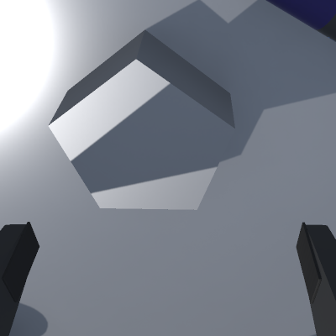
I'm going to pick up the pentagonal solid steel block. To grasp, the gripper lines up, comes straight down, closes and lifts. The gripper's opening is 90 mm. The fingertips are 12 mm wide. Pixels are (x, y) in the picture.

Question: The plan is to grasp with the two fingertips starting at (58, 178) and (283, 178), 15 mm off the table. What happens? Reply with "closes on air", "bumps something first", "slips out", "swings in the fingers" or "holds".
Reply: holds
